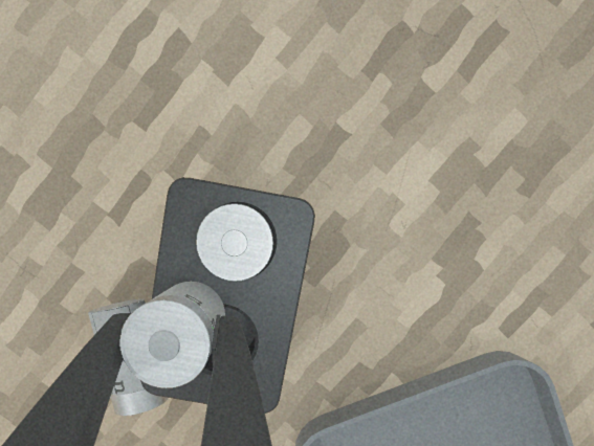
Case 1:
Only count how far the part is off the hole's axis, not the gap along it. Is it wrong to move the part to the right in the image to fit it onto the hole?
No
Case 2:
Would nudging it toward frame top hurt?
Yes
